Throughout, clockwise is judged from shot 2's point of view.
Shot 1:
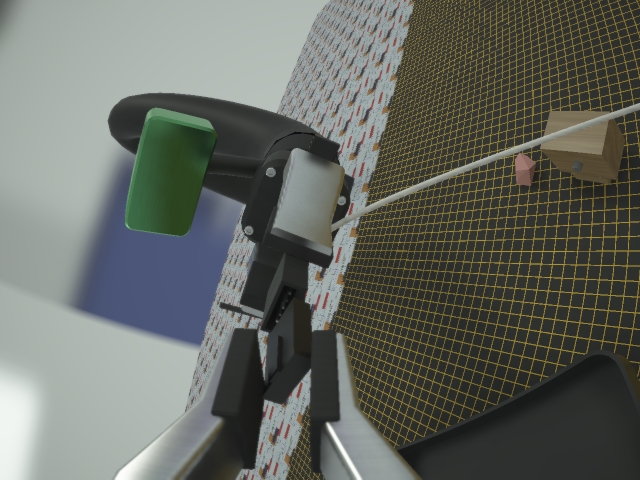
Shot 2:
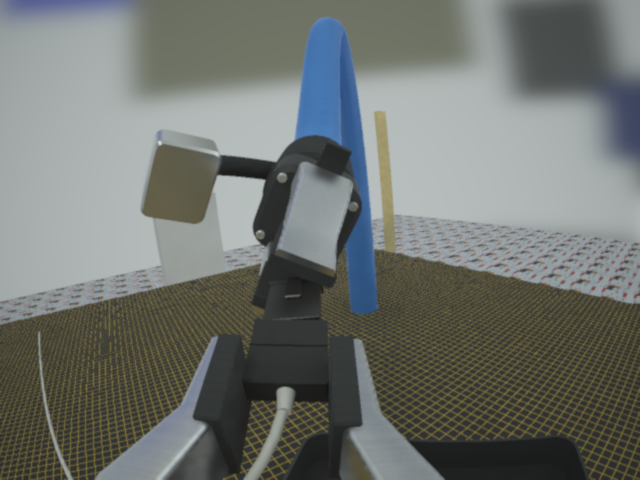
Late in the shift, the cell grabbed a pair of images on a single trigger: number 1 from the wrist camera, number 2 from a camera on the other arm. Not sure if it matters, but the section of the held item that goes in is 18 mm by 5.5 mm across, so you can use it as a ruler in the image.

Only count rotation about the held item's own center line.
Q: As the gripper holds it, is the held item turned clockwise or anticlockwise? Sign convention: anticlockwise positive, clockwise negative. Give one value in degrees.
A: 29
